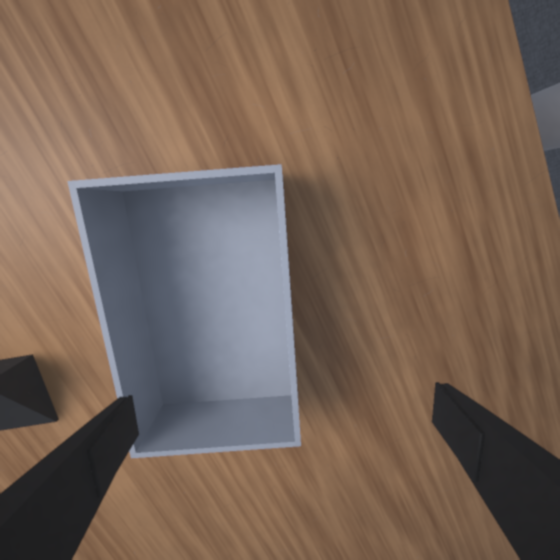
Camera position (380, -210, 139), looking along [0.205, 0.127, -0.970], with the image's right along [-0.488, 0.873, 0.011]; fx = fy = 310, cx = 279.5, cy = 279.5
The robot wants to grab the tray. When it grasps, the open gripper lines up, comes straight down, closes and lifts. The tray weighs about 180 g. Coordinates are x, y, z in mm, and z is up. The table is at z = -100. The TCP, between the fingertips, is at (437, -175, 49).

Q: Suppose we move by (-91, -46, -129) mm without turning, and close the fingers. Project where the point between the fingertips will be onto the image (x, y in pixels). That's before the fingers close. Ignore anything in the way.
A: (286, 146)

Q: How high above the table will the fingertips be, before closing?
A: 20 mm

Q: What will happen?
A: The fingers miss it, and close on air.
